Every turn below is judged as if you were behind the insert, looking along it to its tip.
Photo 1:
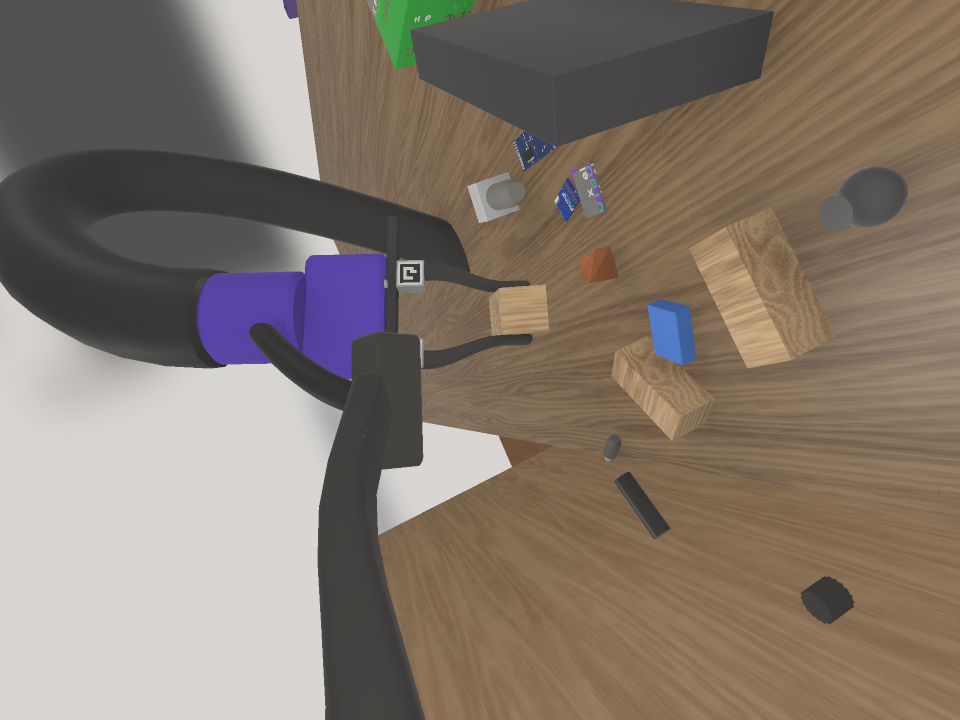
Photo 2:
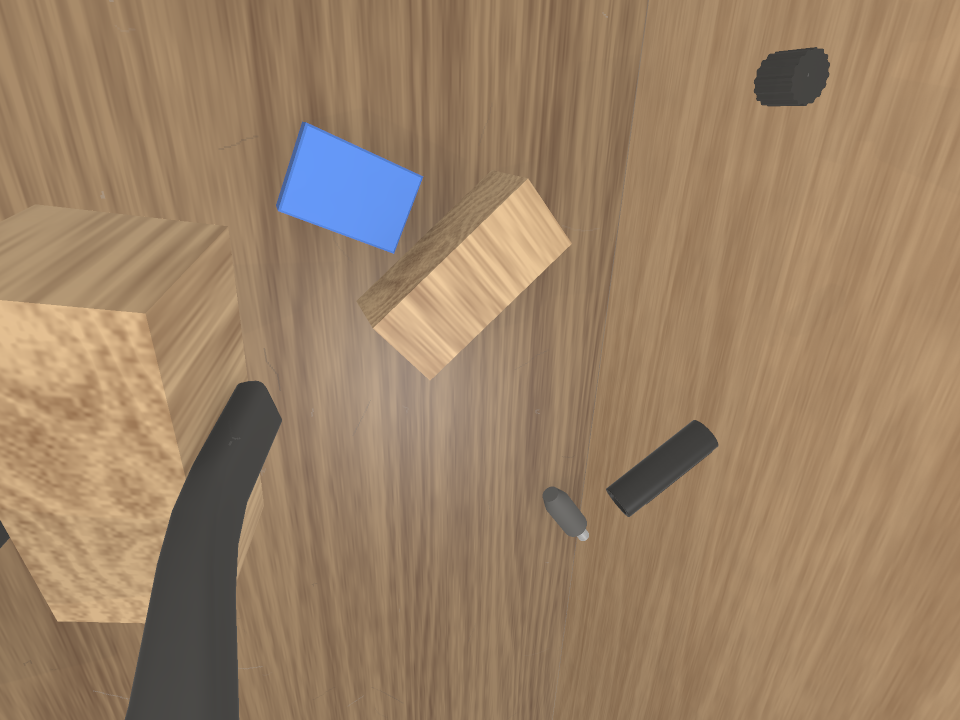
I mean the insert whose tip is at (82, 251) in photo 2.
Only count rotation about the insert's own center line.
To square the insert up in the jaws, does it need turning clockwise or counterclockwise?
counterclockwise

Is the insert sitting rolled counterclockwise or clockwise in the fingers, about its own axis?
clockwise
